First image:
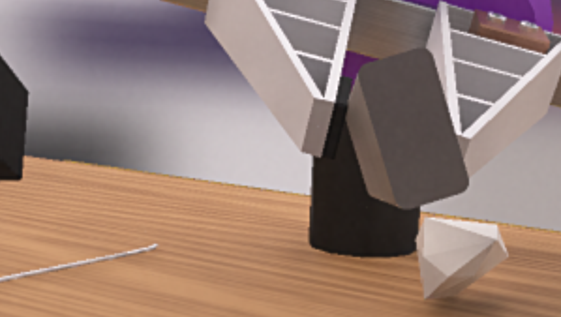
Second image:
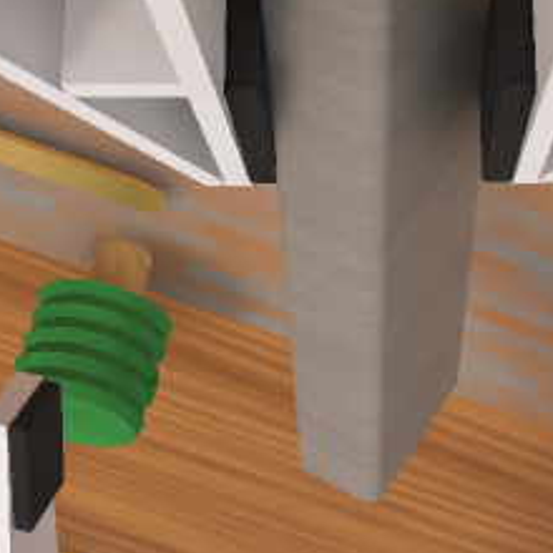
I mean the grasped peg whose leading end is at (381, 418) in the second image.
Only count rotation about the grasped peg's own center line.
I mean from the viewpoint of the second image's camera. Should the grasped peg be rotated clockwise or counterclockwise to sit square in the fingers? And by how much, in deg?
31 deg counterclockwise
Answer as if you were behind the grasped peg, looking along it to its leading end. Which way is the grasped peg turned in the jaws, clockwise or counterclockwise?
Clockwise
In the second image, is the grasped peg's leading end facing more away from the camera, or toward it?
Away
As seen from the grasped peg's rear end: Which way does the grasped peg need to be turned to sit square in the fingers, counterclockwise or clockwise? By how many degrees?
31 deg counterclockwise
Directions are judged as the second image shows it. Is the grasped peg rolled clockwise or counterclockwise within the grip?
Clockwise
